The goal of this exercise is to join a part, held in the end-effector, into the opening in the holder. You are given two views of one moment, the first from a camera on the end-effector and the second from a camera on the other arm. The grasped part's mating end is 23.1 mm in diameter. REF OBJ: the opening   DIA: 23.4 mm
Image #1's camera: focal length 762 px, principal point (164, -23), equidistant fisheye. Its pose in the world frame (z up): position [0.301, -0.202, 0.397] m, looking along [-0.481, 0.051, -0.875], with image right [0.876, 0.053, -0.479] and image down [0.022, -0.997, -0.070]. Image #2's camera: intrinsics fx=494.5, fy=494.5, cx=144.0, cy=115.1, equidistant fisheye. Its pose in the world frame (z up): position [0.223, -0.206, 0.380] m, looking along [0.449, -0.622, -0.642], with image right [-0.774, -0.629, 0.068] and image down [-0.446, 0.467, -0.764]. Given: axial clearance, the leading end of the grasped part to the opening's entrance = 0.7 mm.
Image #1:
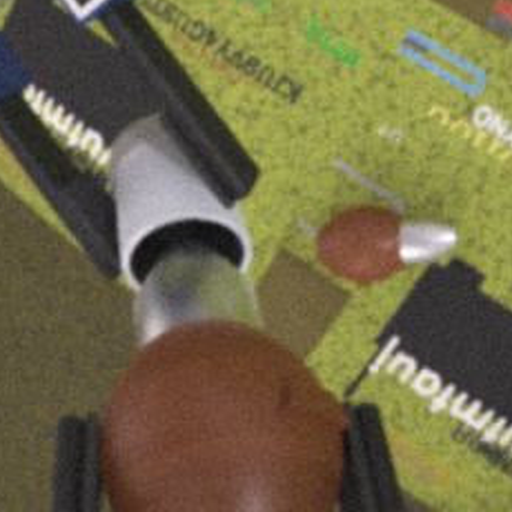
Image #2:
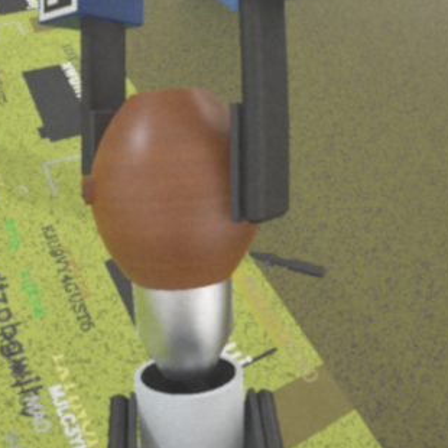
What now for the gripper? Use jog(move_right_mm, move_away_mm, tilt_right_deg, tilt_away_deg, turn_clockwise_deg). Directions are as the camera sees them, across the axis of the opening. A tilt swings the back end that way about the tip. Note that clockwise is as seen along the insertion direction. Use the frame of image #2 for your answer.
jog(0.1, 0.2, 0, 0, 0)
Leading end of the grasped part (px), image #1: (187, 262)
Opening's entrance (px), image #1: (187, 260)
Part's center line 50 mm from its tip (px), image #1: (225, 481)
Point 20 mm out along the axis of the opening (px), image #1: (200, 336)
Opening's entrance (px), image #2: (188, 373)
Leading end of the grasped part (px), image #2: (187, 370)
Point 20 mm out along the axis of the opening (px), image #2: (183, 297)
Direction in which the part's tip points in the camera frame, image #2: [0.07, 1.00, -0.06]
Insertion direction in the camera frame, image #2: [0.08, 0.99, -0.07]
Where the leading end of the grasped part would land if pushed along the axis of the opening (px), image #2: (187, 373)
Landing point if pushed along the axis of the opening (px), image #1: (187, 259)
